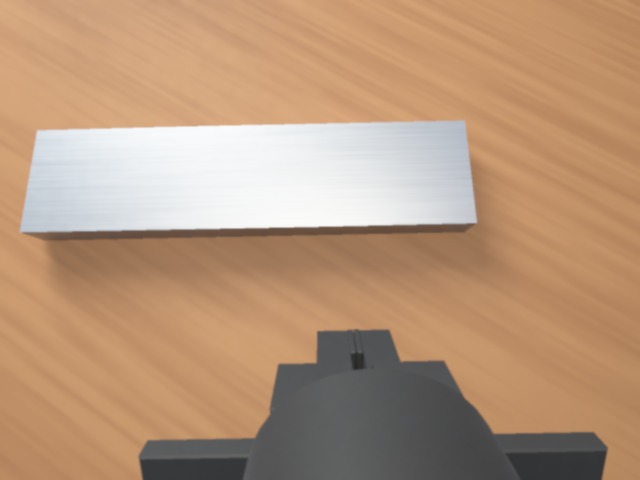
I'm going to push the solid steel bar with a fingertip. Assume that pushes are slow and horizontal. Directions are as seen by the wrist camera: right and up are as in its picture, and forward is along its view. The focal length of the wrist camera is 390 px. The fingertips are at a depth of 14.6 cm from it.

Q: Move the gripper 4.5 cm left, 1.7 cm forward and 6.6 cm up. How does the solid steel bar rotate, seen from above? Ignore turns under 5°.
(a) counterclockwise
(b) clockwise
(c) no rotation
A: c
